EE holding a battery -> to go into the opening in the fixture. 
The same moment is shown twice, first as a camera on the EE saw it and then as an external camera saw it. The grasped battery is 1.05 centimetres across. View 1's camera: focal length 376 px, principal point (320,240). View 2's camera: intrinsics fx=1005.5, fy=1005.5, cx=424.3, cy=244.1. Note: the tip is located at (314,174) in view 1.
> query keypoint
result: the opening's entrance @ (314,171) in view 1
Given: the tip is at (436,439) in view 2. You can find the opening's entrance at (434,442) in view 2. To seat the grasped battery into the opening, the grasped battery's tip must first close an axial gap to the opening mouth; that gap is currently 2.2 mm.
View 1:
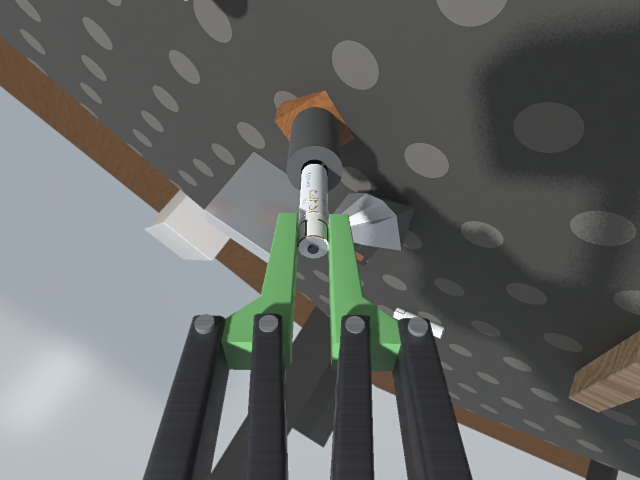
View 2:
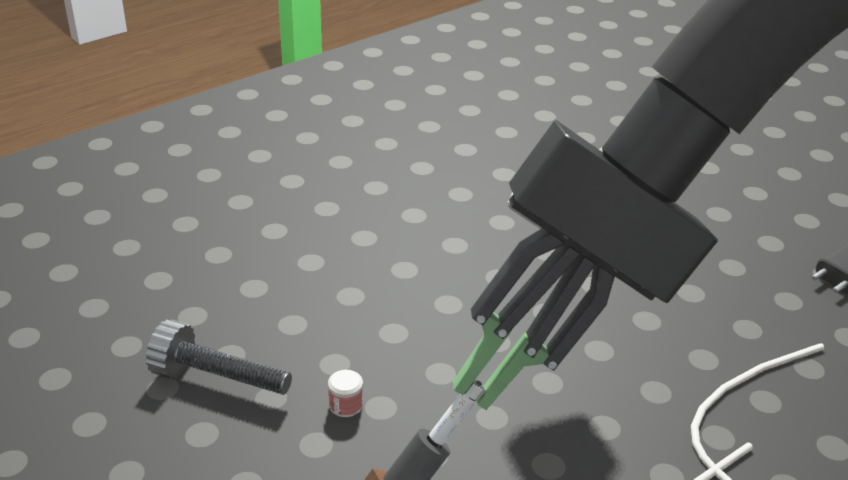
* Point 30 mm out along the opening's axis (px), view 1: (313,216)
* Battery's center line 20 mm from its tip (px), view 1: (313,203)
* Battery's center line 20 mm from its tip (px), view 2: (455,414)
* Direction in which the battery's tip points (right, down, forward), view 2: [-0.57, 0.79, 0.24]
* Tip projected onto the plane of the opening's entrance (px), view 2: (434,442)
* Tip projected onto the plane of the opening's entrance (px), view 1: (314,171)
